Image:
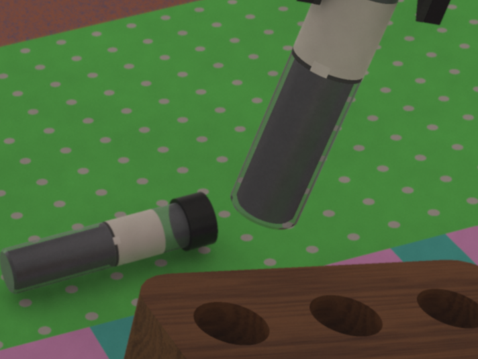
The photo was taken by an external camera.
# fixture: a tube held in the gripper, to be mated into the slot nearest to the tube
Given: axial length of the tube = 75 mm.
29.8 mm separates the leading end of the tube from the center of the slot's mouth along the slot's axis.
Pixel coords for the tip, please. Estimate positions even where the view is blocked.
(262, 211)

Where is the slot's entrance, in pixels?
(231, 323)

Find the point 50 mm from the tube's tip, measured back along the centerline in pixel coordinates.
(351, 10)

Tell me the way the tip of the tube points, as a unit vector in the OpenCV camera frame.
[-0.33, 0.82, 0.46]

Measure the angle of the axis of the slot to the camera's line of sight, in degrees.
60°

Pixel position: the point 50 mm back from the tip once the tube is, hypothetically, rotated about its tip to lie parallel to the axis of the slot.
(320, 0)

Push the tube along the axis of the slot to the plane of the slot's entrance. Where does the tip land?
(231, 323)

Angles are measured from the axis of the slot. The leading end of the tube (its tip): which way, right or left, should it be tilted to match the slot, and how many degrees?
Right, 8°

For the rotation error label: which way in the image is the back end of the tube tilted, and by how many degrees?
Right, 8°
